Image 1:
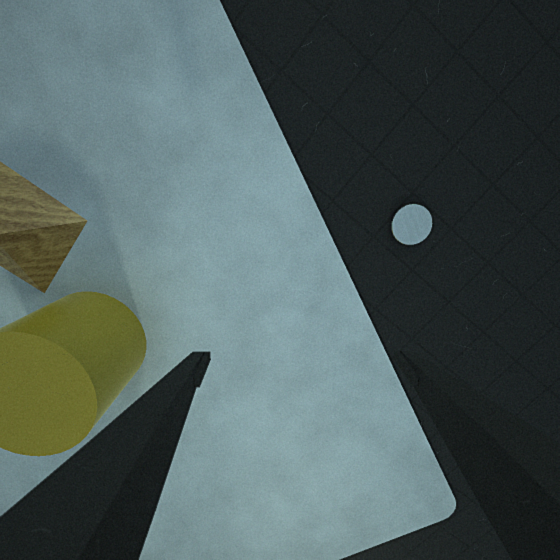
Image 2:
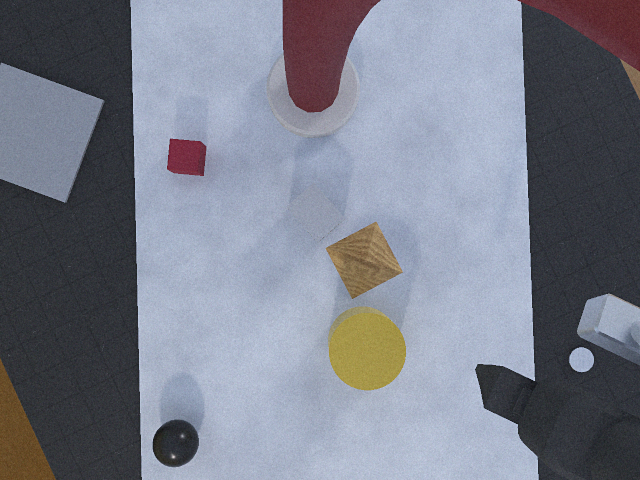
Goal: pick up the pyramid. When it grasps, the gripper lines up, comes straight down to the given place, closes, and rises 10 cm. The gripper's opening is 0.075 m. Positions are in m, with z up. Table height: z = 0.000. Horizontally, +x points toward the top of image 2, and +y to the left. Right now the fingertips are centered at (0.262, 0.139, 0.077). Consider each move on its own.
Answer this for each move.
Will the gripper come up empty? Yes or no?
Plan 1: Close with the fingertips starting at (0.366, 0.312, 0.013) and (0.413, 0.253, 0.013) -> Yes
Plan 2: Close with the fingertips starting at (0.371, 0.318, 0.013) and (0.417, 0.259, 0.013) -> Yes
